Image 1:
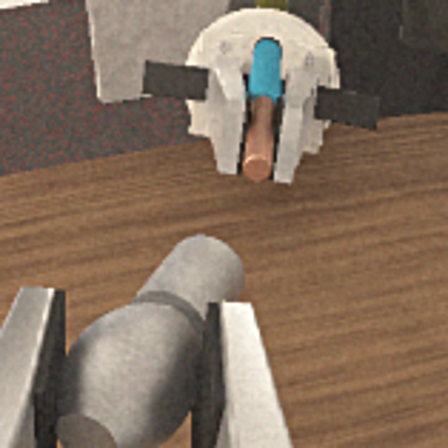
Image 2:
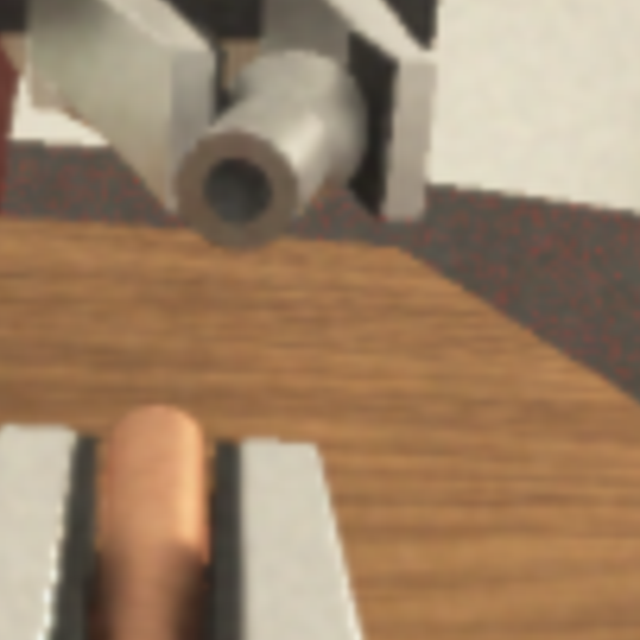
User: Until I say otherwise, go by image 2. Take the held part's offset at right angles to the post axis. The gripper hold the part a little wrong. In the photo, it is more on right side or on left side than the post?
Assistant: Right side
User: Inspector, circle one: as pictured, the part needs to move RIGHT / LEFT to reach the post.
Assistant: Left
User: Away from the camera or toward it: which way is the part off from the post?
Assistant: toward
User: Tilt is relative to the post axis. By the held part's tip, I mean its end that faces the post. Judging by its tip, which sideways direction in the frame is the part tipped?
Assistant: Left
